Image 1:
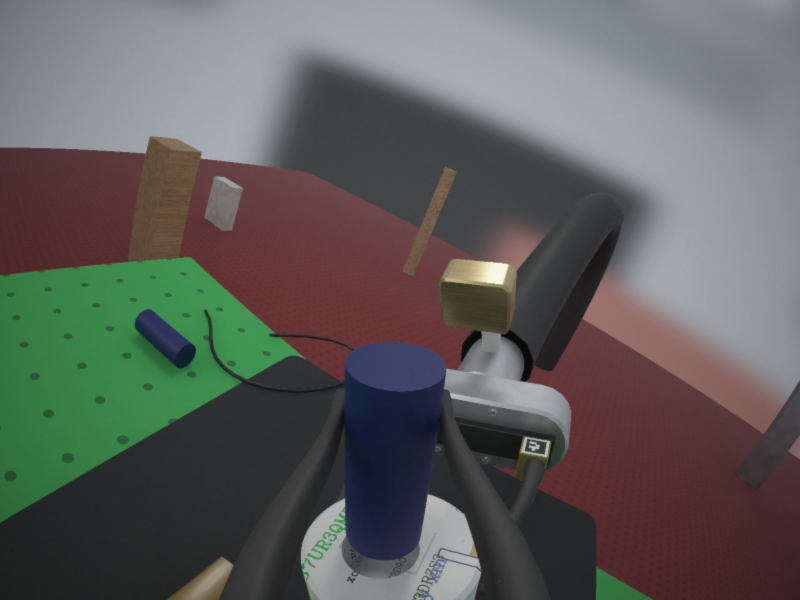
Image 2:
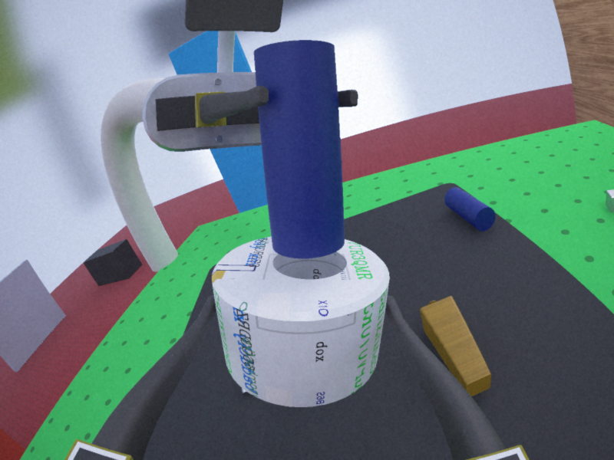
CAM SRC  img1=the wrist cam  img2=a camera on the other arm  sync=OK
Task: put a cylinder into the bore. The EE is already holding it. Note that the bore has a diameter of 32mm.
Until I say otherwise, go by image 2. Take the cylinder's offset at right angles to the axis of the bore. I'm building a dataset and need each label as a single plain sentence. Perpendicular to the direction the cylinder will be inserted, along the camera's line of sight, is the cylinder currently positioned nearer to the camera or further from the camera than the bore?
It is positioned nearer to the camera.

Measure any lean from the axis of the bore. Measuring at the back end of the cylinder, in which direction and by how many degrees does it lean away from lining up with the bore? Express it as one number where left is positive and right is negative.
+4°

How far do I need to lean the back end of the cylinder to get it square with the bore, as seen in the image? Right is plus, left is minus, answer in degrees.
4°

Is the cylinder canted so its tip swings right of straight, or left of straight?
Right
